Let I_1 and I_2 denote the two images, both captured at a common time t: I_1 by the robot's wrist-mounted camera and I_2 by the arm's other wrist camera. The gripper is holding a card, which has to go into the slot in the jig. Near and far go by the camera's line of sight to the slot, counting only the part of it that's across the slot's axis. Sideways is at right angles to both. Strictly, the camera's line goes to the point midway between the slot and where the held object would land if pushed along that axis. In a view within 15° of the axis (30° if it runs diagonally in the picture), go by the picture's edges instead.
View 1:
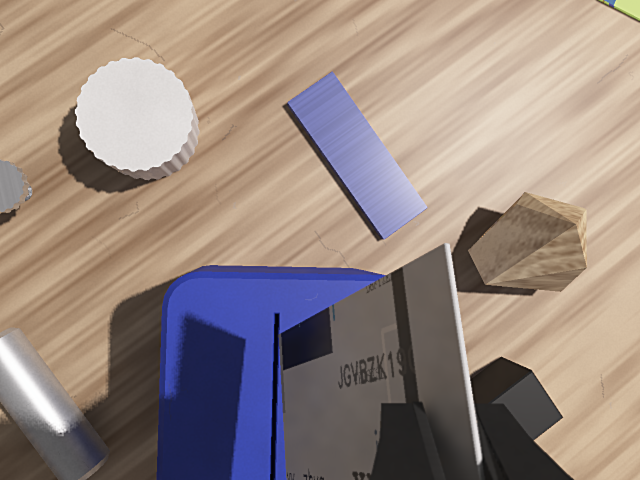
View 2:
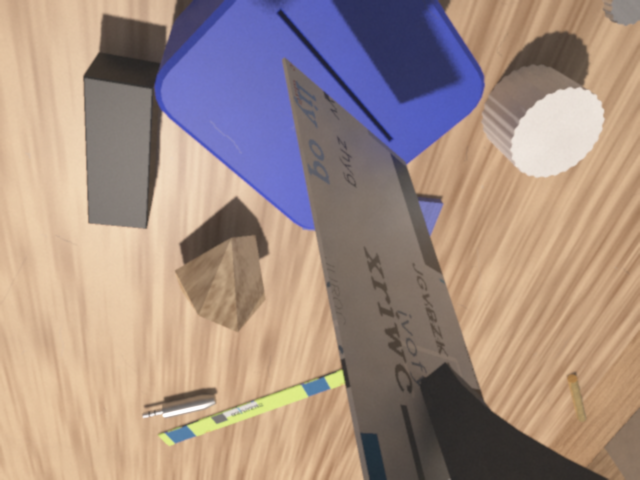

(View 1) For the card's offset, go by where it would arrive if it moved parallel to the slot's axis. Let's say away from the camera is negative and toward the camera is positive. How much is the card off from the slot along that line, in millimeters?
-2.2 mm
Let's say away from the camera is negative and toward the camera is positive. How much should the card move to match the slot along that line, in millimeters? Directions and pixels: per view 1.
+2.2 mm
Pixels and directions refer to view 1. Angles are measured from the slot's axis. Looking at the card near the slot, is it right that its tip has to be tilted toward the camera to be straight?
Yes
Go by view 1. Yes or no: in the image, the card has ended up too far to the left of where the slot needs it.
No
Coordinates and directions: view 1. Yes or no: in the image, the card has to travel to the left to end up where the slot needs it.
Yes
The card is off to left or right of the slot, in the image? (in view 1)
Right
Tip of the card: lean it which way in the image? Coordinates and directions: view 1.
Right
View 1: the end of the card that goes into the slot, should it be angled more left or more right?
right
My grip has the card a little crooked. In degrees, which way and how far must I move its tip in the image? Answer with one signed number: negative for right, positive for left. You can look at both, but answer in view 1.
-17°
